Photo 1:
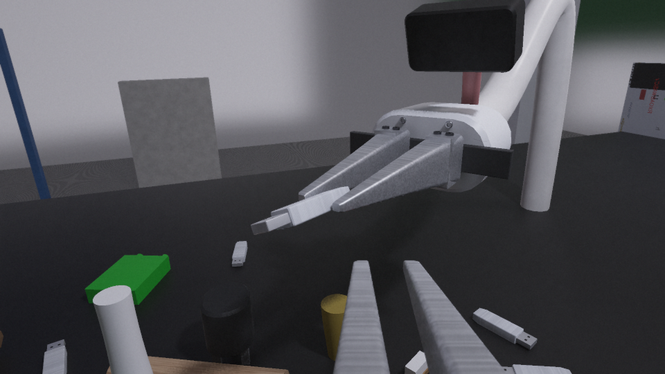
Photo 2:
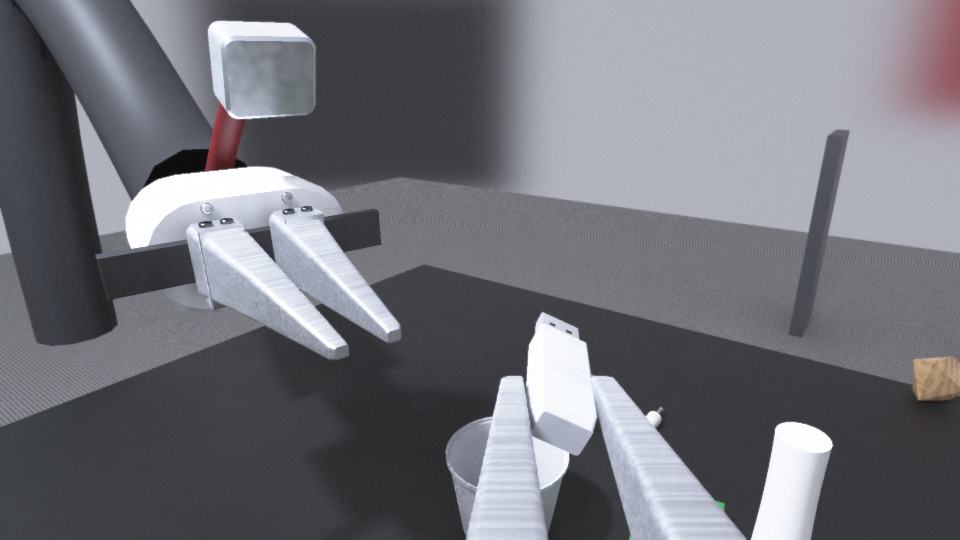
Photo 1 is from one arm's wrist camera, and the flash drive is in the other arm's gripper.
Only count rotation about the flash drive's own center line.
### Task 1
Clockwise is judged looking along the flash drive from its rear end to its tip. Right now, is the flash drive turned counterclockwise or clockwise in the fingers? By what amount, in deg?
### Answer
24 degrees clockwise

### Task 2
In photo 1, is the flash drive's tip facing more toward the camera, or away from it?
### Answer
toward

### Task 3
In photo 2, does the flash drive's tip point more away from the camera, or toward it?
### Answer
away

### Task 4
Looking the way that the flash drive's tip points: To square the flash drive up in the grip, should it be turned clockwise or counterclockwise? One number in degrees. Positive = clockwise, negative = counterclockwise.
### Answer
-24

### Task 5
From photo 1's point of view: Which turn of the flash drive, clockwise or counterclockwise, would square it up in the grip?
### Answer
clockwise
